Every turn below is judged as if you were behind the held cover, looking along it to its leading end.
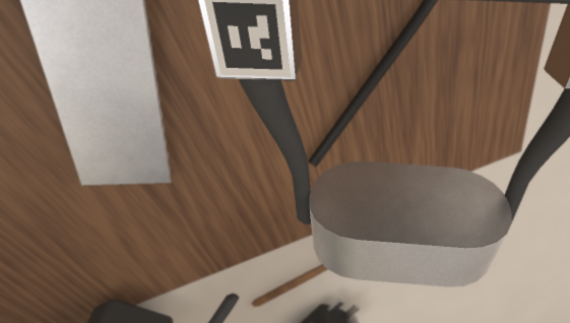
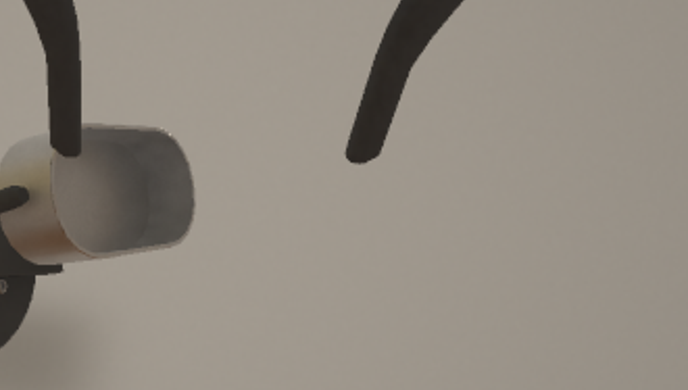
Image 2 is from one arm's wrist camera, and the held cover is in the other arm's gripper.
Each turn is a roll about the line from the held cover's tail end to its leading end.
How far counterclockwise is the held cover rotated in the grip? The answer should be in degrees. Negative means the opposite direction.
-4.3
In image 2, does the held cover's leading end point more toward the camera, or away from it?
toward
